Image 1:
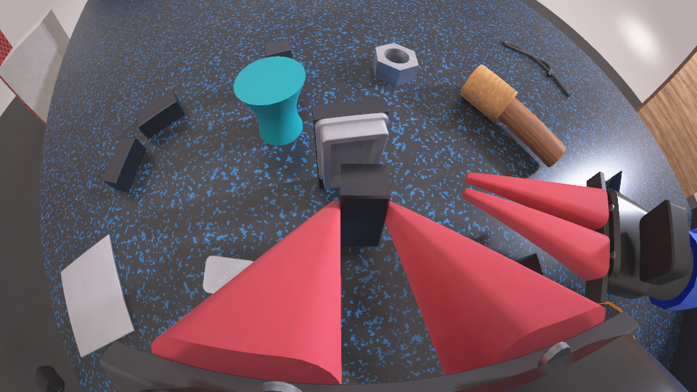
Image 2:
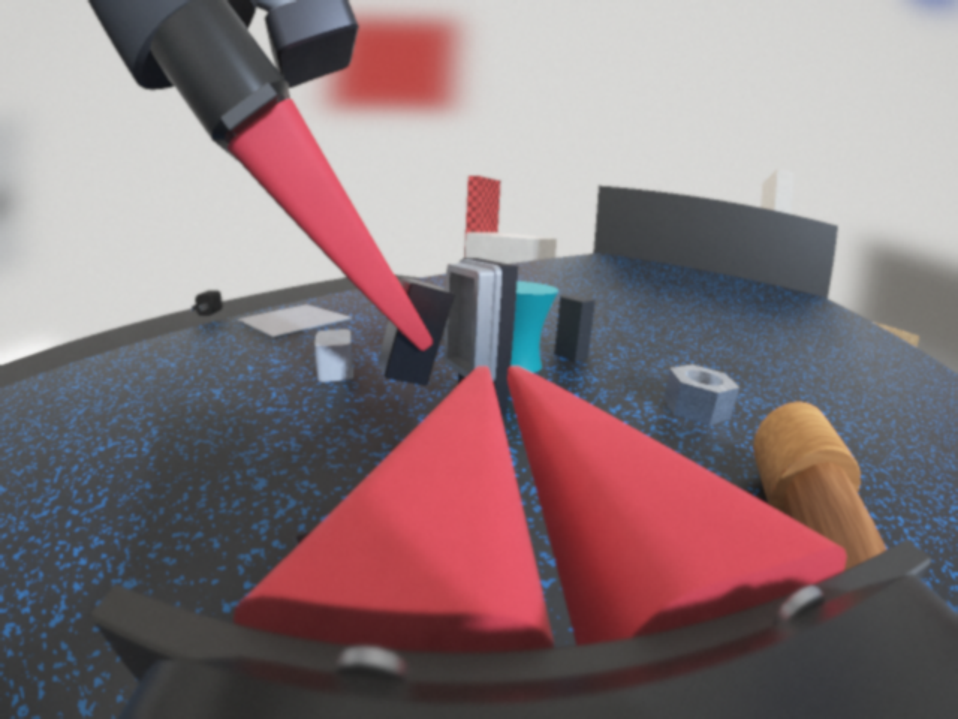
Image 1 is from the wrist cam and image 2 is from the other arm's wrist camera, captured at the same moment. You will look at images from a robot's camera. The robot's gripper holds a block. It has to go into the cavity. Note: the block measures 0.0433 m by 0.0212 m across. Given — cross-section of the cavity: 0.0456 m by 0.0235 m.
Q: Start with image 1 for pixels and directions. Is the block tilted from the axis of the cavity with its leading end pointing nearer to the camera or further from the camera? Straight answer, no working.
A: Further
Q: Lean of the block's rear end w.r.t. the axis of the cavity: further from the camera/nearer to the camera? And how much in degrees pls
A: Nearer, 18.8 deg
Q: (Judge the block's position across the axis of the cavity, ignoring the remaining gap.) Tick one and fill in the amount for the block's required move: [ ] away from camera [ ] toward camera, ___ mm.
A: Toward camera, 5.1 mm
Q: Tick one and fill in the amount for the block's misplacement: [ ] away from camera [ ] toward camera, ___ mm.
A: Away from camera, 5.1 mm
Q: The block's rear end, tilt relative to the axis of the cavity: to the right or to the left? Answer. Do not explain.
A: Left
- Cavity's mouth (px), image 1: (352, 165)
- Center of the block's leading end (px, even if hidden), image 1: (360, 192)
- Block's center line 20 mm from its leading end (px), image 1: (362, 224)
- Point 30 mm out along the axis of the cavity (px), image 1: (364, 218)
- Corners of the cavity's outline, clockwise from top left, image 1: (330, 144), (380, 138), (368, 180), (330, 186)
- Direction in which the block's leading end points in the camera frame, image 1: [-0.02, -0.77, 0.64]
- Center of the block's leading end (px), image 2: (435, 335)
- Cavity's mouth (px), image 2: (459, 321)
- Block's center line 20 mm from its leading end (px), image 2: (394, 325)
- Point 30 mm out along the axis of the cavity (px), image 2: (401, 328)
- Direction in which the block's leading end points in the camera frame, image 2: [0.88, 0.20, 0.44]
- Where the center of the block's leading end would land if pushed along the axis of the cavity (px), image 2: (461, 332)
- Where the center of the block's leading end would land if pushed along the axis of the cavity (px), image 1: (355, 169)
